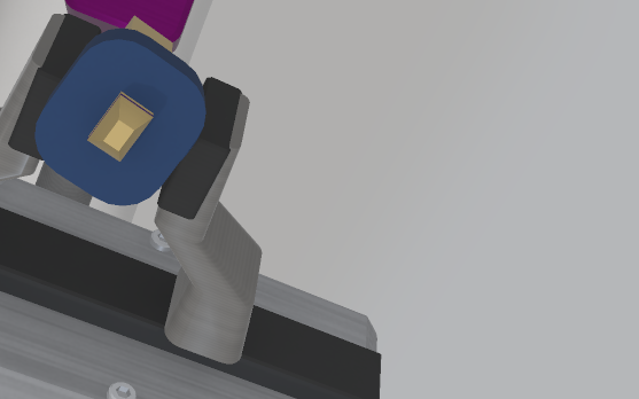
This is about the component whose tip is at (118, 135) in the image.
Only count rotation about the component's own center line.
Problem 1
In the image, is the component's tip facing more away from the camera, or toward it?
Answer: Toward
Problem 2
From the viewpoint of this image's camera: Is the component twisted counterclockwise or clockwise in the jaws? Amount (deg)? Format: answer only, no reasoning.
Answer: Clockwise, 12°
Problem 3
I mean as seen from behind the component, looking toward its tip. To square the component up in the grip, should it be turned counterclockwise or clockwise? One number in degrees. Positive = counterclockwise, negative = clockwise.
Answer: -12
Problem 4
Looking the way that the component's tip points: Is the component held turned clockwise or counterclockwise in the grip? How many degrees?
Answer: Counterclockwise, 12°
